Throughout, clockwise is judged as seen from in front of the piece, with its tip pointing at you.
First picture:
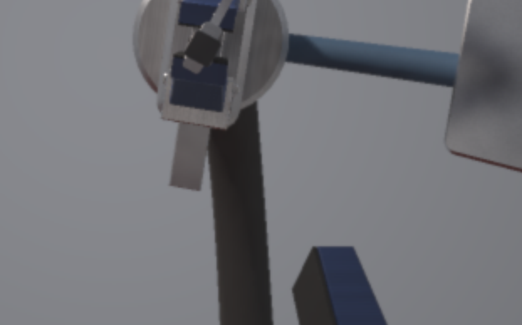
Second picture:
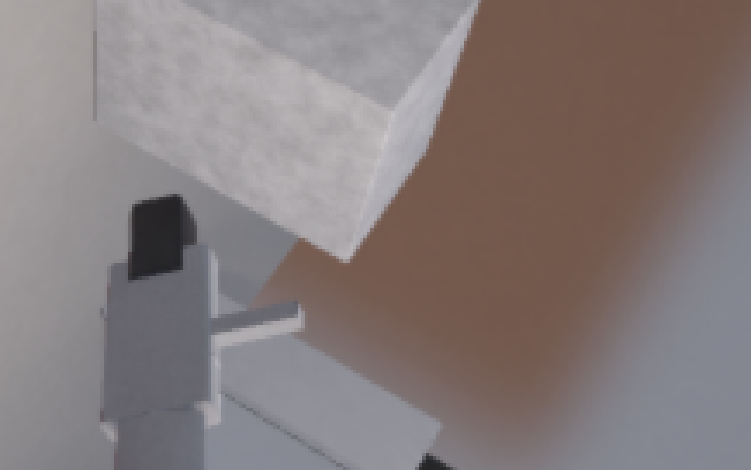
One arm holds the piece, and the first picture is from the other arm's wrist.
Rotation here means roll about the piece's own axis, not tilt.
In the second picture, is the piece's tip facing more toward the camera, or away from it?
away
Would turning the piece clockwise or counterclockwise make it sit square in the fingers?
counterclockwise
